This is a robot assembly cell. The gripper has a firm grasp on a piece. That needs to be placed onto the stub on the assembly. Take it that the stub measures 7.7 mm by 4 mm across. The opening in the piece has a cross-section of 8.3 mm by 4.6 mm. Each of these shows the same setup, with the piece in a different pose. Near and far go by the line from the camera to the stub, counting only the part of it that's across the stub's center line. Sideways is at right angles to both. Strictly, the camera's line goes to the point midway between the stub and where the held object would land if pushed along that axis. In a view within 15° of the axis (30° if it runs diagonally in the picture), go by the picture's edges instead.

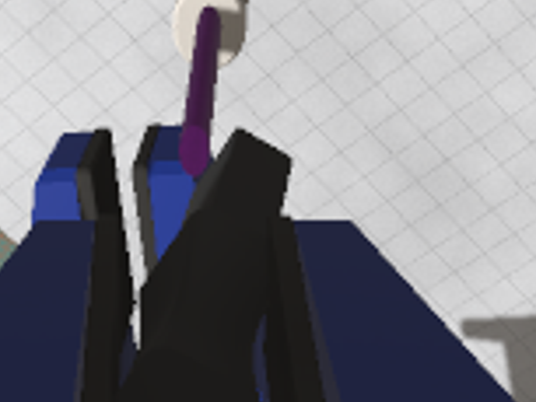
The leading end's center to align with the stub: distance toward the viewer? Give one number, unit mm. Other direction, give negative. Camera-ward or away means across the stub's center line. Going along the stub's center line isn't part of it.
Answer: -3.9
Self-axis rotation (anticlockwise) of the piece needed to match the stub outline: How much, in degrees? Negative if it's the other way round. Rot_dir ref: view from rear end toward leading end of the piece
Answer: 28.3
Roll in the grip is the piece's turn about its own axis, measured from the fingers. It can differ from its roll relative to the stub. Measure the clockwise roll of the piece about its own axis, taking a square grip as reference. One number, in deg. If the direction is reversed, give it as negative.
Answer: 28.2
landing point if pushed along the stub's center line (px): [244, 129]

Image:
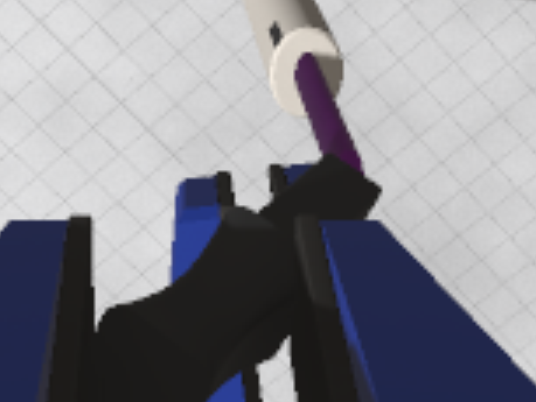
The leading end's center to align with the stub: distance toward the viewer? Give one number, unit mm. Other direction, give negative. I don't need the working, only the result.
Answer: -3.6
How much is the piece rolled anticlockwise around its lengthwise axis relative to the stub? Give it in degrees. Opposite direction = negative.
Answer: -24.2
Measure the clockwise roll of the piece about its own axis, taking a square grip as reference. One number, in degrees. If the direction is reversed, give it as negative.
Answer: 23.8
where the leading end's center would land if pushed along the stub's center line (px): [320, 160]

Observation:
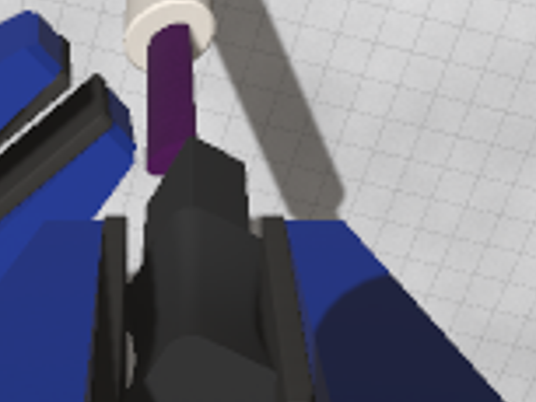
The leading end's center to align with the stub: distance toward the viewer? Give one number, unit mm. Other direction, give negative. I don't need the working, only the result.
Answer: -1.9
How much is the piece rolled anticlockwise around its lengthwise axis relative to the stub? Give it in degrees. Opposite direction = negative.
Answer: 28.9
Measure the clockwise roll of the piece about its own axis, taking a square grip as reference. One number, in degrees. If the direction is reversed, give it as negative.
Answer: 28.6
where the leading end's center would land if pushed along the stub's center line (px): [193, 145]
